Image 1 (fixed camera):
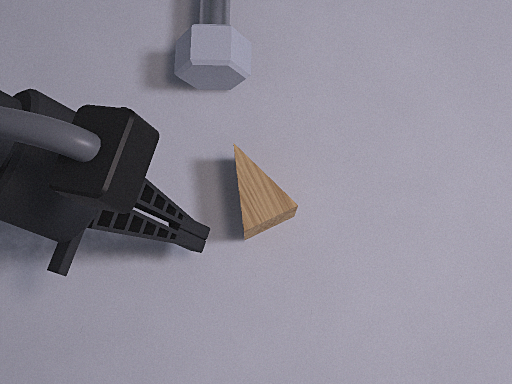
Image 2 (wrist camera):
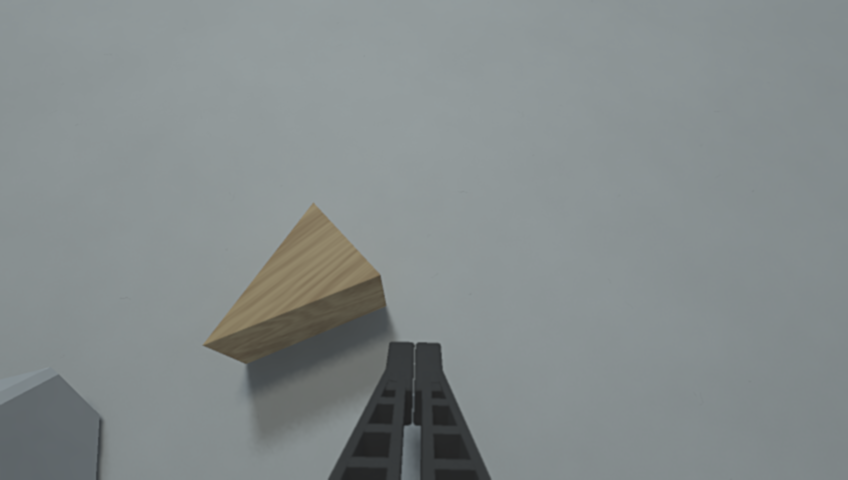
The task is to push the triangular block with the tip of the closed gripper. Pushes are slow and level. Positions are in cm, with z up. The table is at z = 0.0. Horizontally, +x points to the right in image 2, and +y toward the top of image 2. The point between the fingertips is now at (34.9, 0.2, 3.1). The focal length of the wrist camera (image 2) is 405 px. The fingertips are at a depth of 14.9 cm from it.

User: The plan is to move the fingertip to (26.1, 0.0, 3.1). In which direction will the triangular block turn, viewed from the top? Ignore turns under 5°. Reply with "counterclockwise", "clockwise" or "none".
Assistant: none

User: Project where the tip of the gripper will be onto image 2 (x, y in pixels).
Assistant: (170, 361)

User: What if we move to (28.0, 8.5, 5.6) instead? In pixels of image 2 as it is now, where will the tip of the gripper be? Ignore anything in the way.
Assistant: (242, 131)
